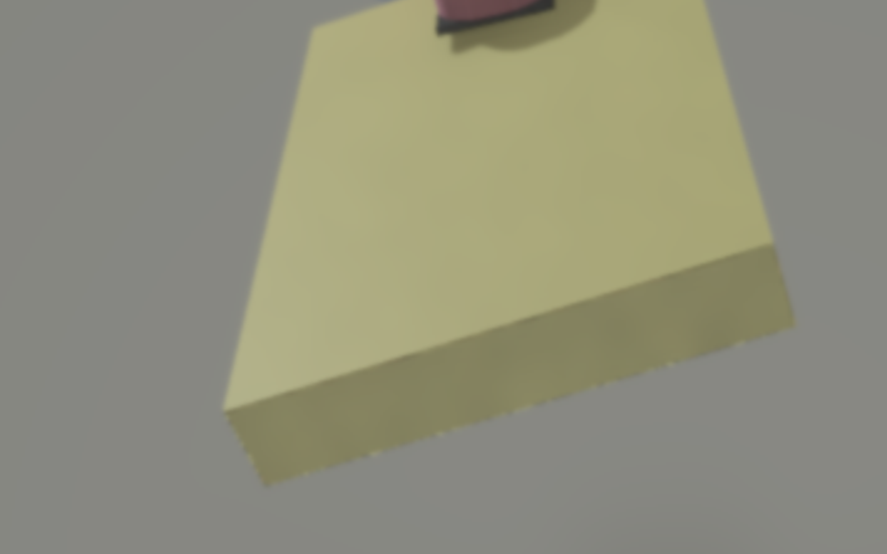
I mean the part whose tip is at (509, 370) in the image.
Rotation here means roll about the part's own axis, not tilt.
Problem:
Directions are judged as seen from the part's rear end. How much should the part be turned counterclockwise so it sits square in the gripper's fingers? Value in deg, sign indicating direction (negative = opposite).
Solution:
+5.1
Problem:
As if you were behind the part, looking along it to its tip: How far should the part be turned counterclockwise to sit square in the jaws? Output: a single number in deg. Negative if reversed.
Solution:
+5.1
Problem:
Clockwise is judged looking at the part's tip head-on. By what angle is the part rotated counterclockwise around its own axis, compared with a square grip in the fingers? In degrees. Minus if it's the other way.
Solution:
+5.1
